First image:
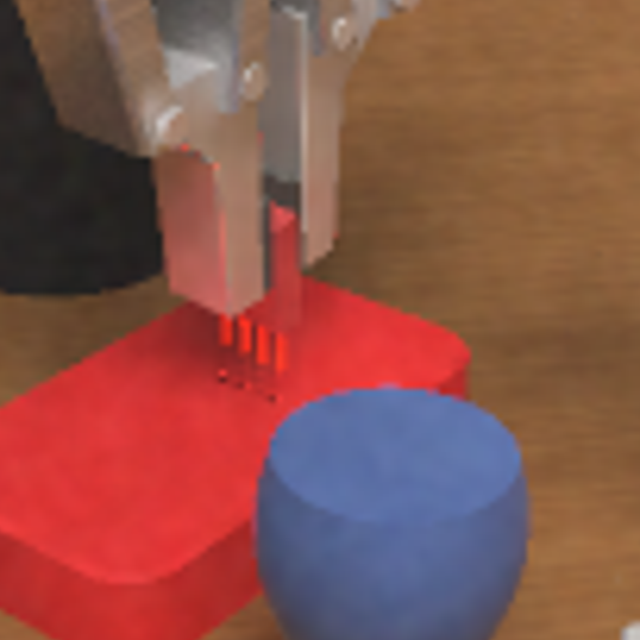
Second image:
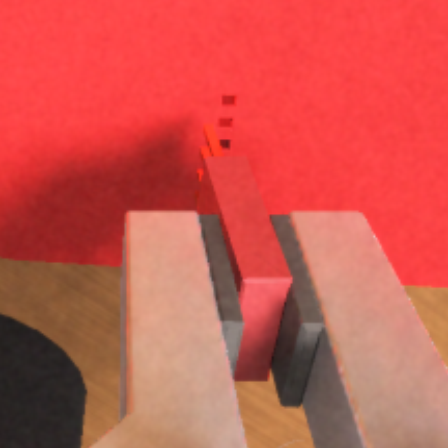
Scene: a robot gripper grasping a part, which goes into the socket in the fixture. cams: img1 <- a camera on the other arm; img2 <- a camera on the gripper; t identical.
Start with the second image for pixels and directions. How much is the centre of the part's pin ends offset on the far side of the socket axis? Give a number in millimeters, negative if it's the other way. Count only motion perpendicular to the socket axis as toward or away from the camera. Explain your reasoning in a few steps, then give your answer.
The second image: leading end at (202, 161), socket at (223, 134)
The first image: leading end at (254, 356), socket at (248, 388)
Let g be the gap along the axis, d the offset away from the second image's camera, and s the offset to the right in the second image
s ≈ -2.7 mm
In the second image it looks 3.1 mm out along the axis: 0.64 g + 0.77 d + 0.01 s = 3.1
In the first image it looks 0.9 mm across the axis (right is positive): -0.86 d - 0.5 s = 0.9
Solving: g = 4.3 mm, d = 0.5 mm
=> +0.5

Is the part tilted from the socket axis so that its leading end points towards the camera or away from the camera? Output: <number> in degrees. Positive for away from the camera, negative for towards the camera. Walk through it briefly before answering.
If it were straight, the part would be seen about 41° from end-on
It's seen about 40° from end-on
Its rear end leans 41 - 40 = 1° towards the camera, so its leading end points away from the camera
=> +1

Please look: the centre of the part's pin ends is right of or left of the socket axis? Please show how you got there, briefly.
Leading end at (202, 161), socket at (223, 134)
Gap along the axis ≈ 4.2 mm
Pushed straight in, it lands at (201, 139)
Its miss has a component of 22.9 px left
Scale that way ≈ 8.38 px/mm
Offset = 22.9 / 8.38 = 2.7 mm
=> Left

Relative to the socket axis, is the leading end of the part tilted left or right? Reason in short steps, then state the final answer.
Leading end at (202, 161)
20 mm back along its center line: (239, 277)
If it were straight, that would be at (212, 284)
The difference has a component of 27.4 px right
At about 9.93 px/mm, that's 27.4 / 9.93 = 2.8 mm
Its rear end leans asin(2.8 / 20) = 8° that way, so its leading end points left
=> Left

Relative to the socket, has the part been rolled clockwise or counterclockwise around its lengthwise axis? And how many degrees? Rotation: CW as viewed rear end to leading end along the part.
1° clockwise

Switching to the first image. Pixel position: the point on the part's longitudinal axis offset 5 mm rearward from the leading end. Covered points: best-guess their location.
(253, 330)

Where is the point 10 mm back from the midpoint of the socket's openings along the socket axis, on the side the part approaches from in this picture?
(248, 331)

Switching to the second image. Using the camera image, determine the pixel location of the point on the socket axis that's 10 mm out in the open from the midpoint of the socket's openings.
(229, 188)

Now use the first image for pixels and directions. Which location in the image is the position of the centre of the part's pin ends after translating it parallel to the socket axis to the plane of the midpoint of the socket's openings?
(254, 379)
